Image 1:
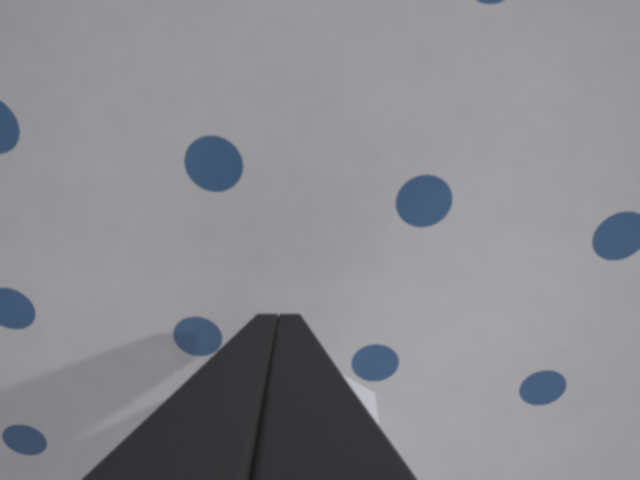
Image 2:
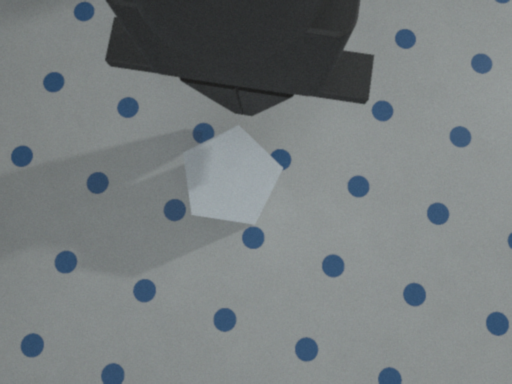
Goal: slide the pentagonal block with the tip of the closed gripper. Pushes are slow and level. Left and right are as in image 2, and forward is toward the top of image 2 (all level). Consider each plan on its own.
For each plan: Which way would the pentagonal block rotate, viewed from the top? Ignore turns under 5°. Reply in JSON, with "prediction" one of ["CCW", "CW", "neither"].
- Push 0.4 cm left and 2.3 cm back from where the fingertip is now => {"prediction": "neither"}
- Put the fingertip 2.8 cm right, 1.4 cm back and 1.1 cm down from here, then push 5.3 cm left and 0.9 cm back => {"prediction": "CCW"}
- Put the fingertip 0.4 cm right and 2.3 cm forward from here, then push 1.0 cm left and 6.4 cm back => {"prediction": "neither"}
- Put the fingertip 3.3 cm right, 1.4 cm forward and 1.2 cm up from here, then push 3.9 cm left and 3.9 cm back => {"prediction": "CCW"}
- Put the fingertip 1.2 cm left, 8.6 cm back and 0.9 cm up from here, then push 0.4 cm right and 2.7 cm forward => {"prediction": "neither"}
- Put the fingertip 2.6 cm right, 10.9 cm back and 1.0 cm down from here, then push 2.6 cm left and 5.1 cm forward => {"prediction": "neither"}
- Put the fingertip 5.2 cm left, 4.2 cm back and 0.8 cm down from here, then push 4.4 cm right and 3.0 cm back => {"prediction": "CCW"}
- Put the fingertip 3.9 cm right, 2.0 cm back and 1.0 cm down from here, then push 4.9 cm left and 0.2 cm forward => {"prediction": "CCW"}
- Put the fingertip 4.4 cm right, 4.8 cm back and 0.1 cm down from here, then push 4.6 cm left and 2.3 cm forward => {"prediction": "CCW"}
